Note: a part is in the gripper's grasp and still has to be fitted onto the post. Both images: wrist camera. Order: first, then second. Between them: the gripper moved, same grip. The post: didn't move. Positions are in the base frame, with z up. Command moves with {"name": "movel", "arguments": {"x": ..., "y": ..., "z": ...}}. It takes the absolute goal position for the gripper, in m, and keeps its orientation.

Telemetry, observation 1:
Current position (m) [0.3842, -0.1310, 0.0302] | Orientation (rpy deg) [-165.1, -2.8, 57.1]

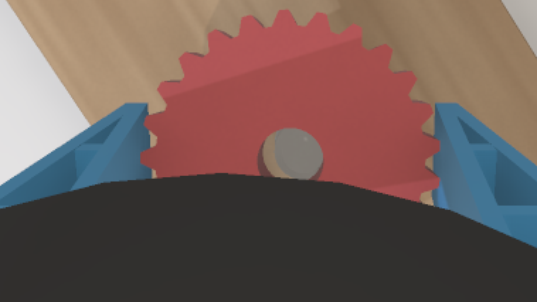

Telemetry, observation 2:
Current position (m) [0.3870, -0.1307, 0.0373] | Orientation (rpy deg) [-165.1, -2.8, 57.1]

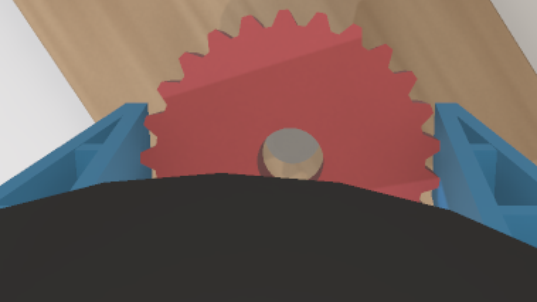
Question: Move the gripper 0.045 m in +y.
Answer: {"name": "movel", "arguments": {"x": 0.3870, "y": -0.0857, "z": 0.0373}}
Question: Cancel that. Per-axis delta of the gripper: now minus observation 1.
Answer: [0.0028, 0.0003, 0.0071]
